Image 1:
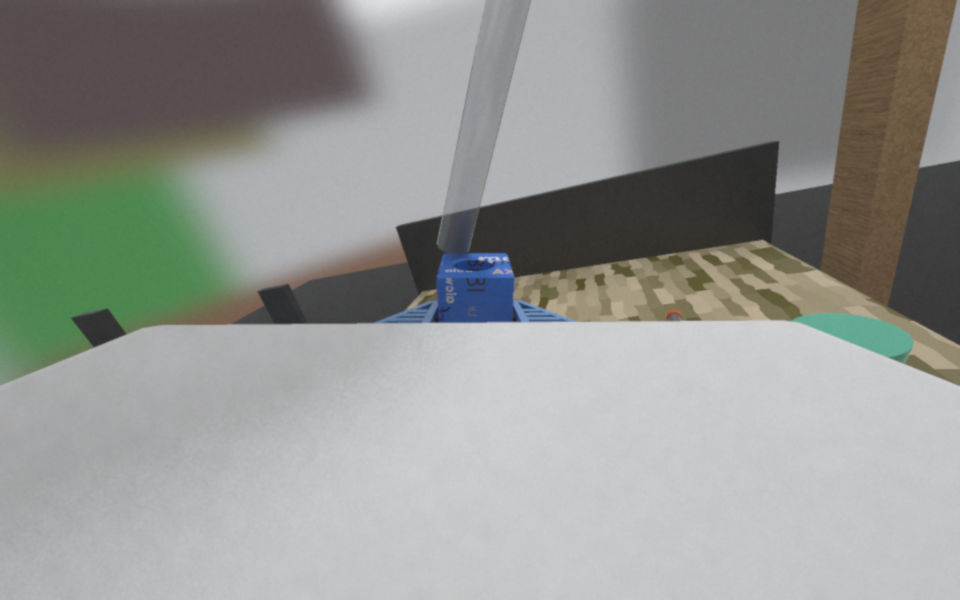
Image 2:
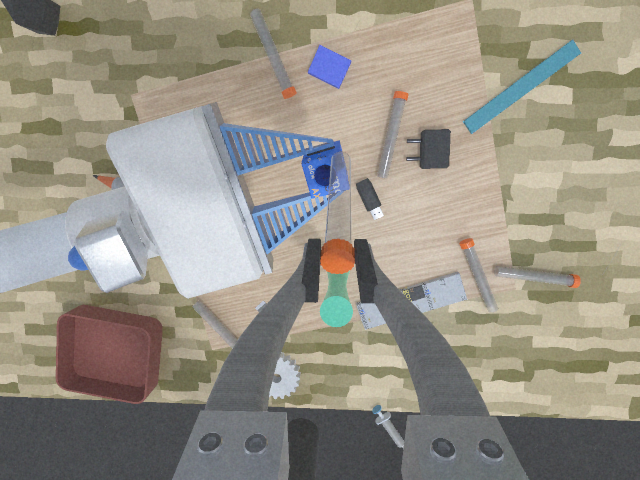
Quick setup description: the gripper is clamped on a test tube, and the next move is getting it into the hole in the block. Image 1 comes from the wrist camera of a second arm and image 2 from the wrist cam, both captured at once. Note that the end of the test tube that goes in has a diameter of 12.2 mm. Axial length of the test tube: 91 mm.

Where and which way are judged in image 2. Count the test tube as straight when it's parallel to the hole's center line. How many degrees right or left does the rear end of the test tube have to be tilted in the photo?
2° right.
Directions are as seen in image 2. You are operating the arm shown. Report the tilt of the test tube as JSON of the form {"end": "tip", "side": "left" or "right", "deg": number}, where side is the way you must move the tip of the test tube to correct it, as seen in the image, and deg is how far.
{"end": "tip", "side": "left", "deg": 2}
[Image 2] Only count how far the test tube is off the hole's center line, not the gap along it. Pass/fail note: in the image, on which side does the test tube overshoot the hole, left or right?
Right
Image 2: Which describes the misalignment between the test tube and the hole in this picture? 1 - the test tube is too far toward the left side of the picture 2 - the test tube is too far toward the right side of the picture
2
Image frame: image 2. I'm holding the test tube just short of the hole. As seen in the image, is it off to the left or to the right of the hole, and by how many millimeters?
To the right, 10 mm
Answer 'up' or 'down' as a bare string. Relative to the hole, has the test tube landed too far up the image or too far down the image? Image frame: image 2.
up
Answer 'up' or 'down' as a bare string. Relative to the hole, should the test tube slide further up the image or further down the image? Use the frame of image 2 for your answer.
down
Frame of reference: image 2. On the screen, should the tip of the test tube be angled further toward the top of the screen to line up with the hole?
No
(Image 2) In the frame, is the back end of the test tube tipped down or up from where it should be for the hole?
down
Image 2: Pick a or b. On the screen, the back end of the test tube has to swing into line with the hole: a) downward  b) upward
b
